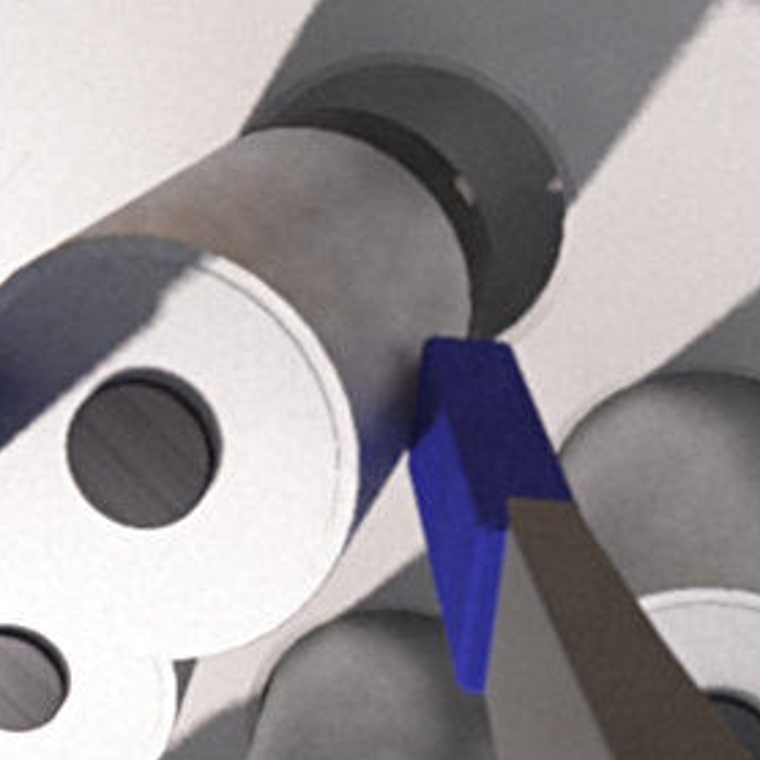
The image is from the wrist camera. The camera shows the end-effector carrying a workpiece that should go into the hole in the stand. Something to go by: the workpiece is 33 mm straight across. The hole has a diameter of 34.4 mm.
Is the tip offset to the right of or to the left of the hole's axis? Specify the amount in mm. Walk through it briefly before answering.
Tip at (335, 262), hole at (402, 219)
Gap along the axis ≈ 7.1 mm
Pushed straight in, it lands at (345, 235)
Its miss has a component of 48.6 px to the left
Scale that way ≈ 9.38 px/mm
Offset = 48.6 / 9.38 = 5.2 mm
=> 5.2 mm left

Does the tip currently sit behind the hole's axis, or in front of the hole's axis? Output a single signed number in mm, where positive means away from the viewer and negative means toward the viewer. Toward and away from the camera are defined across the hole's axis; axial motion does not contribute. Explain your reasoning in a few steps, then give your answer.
Tip at (335, 262), hole at (402, 219)
Gap along the axis ≈ 7.1 mm
Pushed straight in, it lands at (345, 235)
Its miss has a component of 33.2 px away from the viewer
Scale that way ≈ 8.54 px/mm
Offset = 33.2 / 8.54 = 3.9 mm
=> 3.9

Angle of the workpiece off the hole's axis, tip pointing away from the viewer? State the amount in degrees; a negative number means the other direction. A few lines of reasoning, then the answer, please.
Tip at (335, 262)
50 mm back along its center line: (188, 406)
If it were straight, that would be at (242, 516)
The difference has a component of 79.2 px toward the viewer
At about 10.75 px/mm, that's 79.2 / 10.75 = 7.4 mm
Its rear end leans asin(7.4 / 50) = 9° that way, so its tip points away from the viewer
=> 9

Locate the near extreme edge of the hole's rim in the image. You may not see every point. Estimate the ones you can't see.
(451, 75)

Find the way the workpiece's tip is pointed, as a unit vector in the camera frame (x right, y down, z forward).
[0.26, -0.16, 0.95]

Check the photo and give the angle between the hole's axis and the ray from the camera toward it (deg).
24
